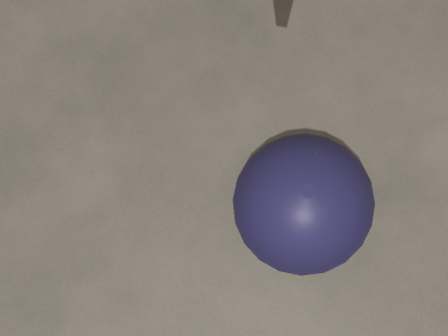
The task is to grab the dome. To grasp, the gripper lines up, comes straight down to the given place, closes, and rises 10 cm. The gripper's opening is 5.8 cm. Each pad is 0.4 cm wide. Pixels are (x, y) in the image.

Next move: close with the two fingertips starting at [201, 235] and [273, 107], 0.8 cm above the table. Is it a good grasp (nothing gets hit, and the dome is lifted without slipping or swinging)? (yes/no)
no
